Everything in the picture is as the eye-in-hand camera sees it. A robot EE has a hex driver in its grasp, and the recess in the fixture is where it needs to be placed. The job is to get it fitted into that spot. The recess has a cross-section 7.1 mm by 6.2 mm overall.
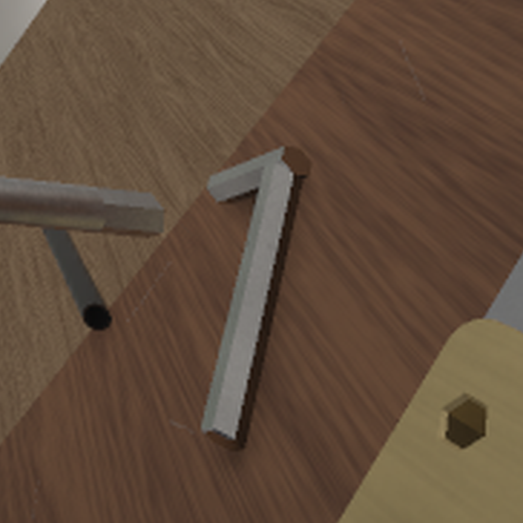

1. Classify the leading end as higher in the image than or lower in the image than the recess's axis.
higher
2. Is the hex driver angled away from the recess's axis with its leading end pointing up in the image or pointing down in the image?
up
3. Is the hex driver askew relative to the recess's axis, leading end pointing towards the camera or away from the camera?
away
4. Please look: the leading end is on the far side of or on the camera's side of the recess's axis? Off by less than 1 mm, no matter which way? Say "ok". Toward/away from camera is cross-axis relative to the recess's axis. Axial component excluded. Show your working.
Leading end at (152, 215), recess at (462, 421)
Gap along the axis ≈ 39.5 mm
Pushed straight in, it lands at (422, 387)
Its miss has a component of 52.2 px away from the camera
Scale that way ≈ 5.83 px/mm
Offset = 52.2 / 5.83 = 9.0 mm
Final answer: far side
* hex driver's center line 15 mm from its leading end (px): (60, 206)
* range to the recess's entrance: 18.7 cm
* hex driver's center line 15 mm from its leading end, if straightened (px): (59, 157)
